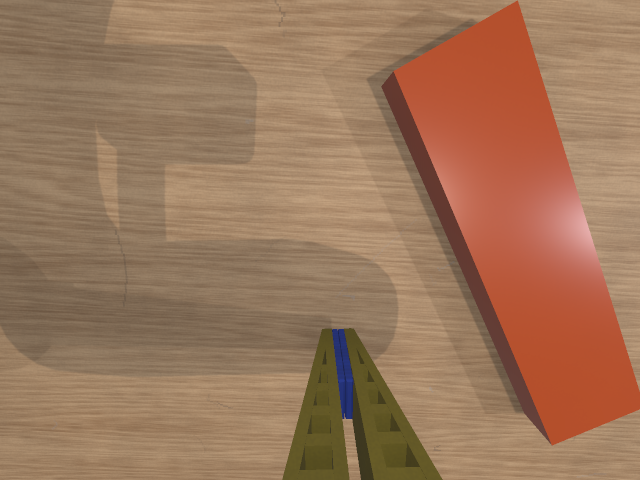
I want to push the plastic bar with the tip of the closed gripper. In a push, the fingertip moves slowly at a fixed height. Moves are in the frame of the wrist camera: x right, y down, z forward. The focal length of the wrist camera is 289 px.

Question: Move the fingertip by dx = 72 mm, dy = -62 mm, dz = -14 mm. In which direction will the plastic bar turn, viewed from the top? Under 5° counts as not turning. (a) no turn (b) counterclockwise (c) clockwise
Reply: c
